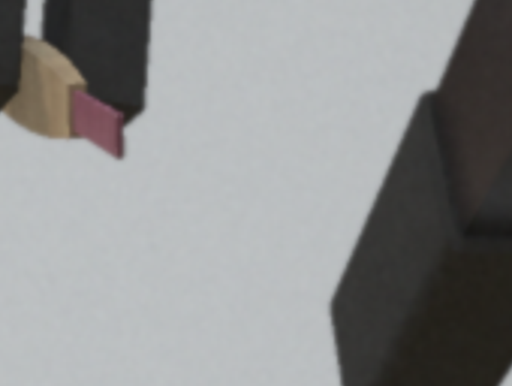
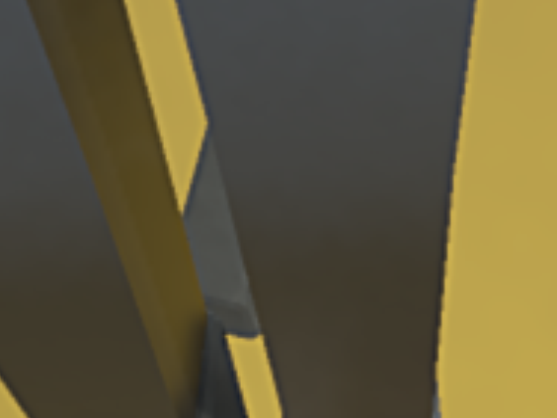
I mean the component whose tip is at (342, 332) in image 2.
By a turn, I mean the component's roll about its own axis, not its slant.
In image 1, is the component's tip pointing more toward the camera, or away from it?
Toward

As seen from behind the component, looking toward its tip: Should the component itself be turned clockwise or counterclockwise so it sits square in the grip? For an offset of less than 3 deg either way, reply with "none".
Counterclockwise

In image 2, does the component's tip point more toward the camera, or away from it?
Away

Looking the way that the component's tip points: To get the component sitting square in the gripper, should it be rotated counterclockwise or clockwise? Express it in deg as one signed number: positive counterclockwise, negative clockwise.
13
